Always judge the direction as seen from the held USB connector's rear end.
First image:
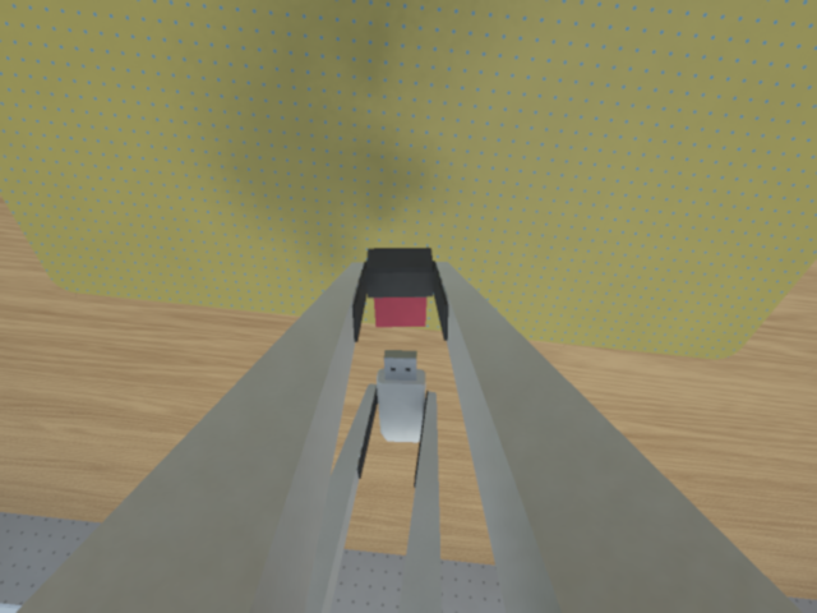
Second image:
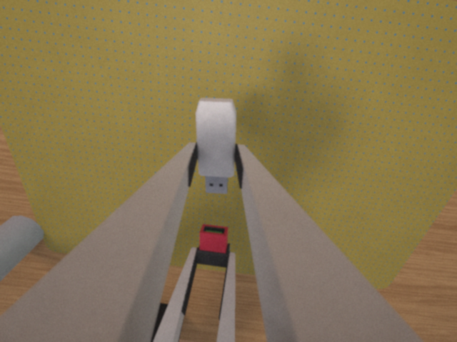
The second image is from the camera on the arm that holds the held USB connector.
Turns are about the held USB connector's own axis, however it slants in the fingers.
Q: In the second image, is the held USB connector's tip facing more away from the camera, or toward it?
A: Away
